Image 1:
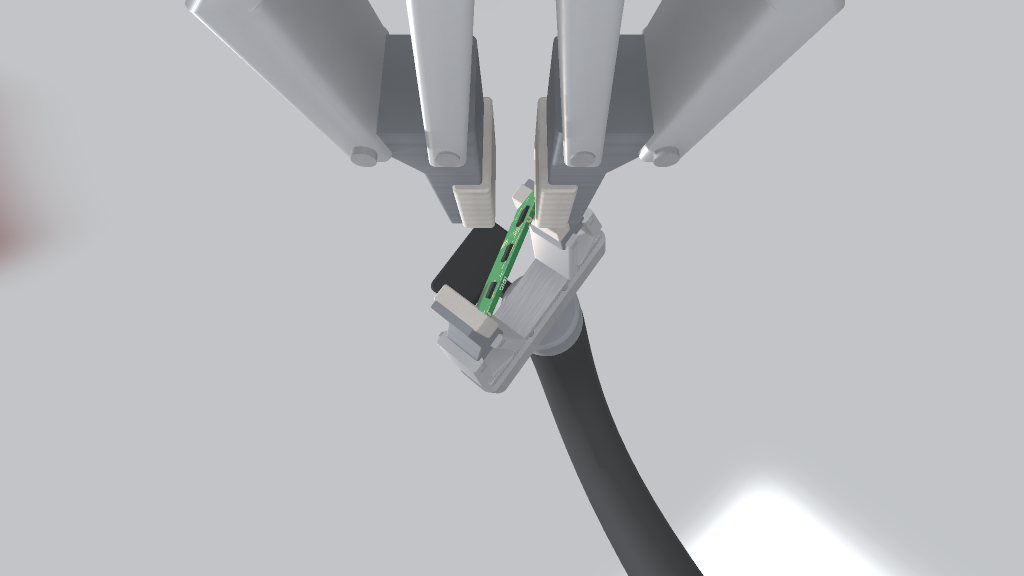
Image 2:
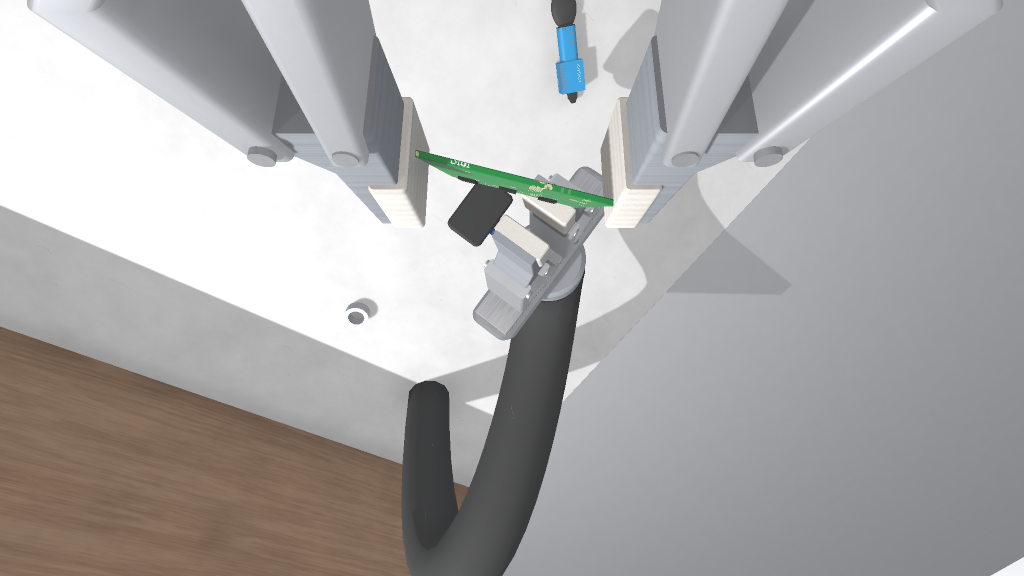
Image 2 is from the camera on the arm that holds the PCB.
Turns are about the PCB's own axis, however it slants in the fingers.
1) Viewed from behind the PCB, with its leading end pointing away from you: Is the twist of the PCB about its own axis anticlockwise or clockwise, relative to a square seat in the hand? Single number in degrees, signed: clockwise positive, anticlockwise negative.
+13.8
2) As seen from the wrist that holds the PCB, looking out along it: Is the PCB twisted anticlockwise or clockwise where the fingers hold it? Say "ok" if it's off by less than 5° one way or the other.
clockwise
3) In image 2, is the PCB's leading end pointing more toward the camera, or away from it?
away
